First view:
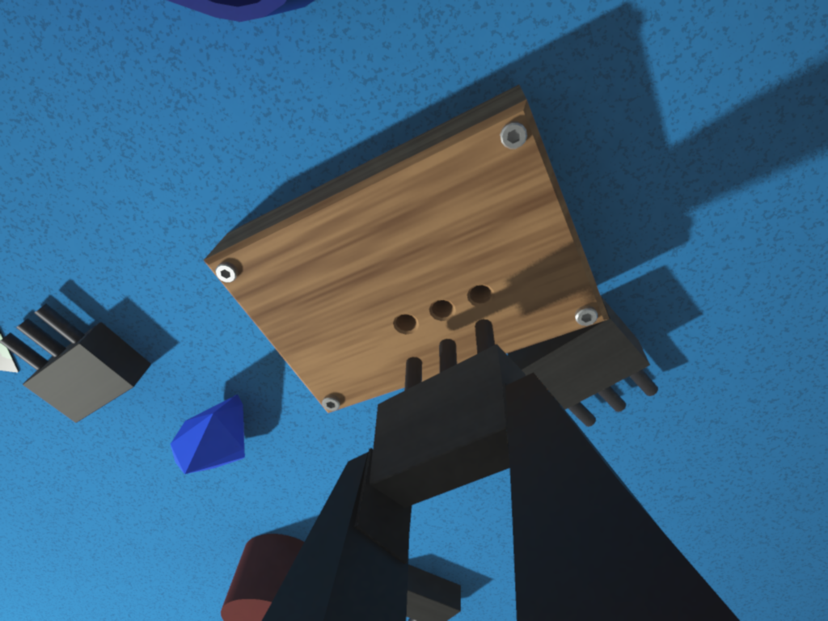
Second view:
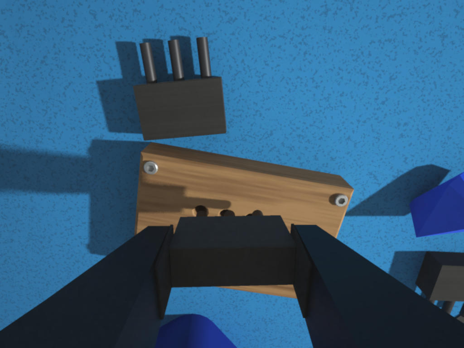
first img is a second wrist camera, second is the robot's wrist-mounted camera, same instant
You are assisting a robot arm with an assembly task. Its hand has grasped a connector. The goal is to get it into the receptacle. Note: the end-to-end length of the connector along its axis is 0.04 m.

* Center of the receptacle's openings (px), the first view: (442, 310)
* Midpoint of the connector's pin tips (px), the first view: (447, 344)
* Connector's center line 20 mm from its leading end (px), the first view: (449, 400)
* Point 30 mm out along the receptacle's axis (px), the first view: (438, 380)
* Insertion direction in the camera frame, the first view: [0.08, -0.56, 0.83]
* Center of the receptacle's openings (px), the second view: (225, 216)
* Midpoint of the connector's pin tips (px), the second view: (229, 215)
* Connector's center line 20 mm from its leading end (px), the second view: (231, 236)
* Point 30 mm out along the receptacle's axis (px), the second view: (224, 256)
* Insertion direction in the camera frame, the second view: [0.00, -0.35, 0.94]
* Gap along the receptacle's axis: 9.2 mm
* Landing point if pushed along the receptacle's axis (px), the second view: (229, 205)
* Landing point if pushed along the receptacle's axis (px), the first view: (448, 325)
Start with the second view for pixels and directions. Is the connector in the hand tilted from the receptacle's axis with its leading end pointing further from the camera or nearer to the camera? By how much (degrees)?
6.6° further
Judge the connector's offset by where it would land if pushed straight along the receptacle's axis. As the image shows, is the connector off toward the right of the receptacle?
Yes
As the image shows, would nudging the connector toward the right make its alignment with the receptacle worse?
Yes
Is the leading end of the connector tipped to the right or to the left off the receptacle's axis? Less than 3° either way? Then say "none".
none
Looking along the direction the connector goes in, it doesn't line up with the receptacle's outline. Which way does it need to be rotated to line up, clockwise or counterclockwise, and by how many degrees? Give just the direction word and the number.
clockwise 10.7
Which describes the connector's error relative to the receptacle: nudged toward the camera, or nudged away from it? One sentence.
It's nudged toward the camera.
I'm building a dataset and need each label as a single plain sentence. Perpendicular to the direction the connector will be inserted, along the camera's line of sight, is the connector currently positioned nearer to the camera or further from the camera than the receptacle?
It is positioned nearer to the camera.
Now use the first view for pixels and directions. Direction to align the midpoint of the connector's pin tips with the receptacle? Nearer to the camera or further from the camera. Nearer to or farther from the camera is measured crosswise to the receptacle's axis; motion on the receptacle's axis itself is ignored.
Nearer
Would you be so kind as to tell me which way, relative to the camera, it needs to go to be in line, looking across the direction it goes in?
Toward the camera
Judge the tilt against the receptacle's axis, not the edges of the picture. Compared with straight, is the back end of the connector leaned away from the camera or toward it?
Away from the camera
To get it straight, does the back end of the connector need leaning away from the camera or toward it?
Toward the camera
